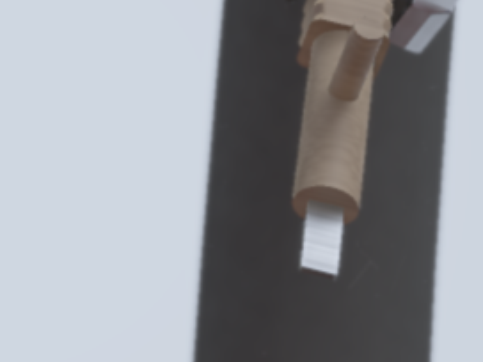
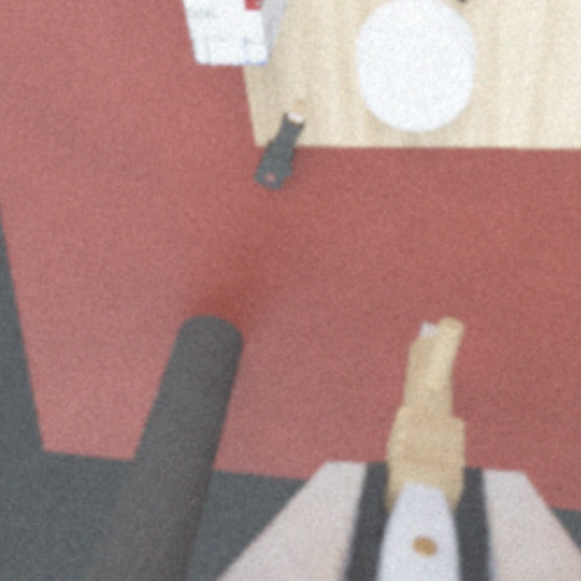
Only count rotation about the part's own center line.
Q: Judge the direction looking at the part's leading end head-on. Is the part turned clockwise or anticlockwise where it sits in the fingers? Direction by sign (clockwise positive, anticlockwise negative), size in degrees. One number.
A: -12

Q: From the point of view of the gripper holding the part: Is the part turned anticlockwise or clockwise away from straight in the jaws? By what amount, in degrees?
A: clockwise, 12°

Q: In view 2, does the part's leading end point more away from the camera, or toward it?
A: away
